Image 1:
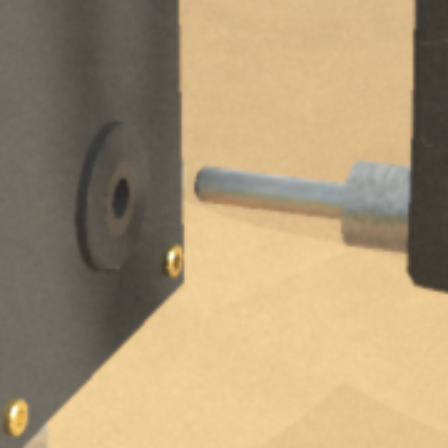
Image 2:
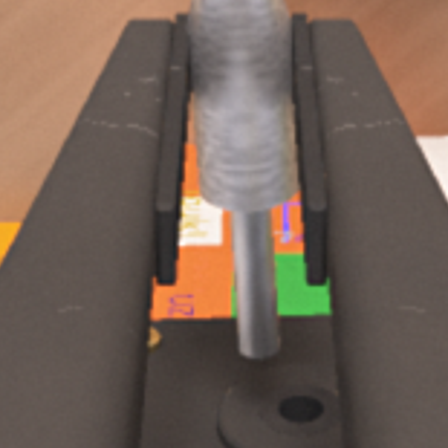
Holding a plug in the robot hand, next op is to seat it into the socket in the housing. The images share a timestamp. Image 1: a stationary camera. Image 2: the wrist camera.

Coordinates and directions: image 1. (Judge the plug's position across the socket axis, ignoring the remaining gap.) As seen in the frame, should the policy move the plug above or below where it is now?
Below

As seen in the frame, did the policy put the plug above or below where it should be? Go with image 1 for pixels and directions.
Above
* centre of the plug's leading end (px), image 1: (198, 183)
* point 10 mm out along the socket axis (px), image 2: (298, 323)
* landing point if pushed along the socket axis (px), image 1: (134, 174)
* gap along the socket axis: 8 mm
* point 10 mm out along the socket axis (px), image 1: (203, 210)
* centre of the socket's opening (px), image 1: (120, 198)
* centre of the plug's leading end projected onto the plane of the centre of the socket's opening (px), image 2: (261, 418)
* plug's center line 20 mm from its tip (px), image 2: (248, 168)
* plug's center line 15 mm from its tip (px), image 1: (327, 199)

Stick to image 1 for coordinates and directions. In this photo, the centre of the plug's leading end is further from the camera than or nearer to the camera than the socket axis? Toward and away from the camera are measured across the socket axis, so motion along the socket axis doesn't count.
further

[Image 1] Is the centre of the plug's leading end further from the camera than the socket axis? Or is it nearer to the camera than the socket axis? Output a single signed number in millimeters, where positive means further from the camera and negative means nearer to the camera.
3
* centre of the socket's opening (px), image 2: (300, 409)

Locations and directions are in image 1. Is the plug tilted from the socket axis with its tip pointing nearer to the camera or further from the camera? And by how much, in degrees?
nearer, 1°
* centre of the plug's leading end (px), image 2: (259, 351)
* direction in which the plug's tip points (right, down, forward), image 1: [-0.92, -0.17, 0.36]

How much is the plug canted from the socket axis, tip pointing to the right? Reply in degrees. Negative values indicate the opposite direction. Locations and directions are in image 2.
1

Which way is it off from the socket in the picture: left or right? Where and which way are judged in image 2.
Left
